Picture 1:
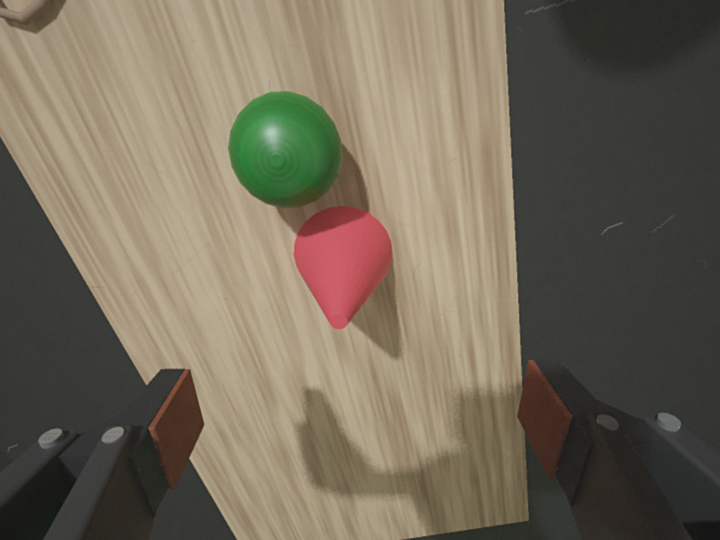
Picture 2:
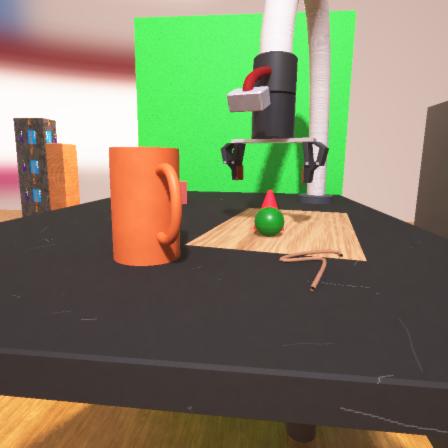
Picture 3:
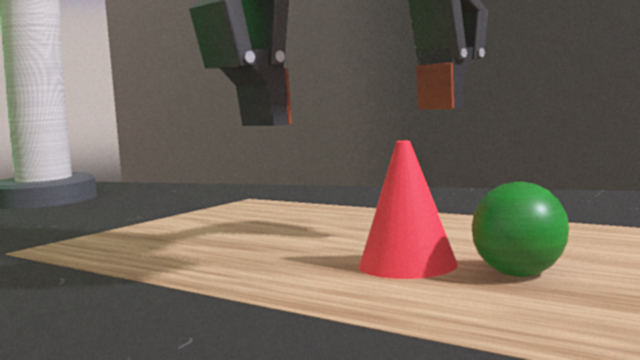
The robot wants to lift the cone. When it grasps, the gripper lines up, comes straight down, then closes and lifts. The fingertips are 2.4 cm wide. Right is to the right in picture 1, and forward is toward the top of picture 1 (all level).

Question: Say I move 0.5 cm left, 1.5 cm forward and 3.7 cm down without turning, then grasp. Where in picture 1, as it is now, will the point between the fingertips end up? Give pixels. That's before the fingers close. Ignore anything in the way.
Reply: [346, 298]

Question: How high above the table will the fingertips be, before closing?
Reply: 3.6 cm

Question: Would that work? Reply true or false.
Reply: true
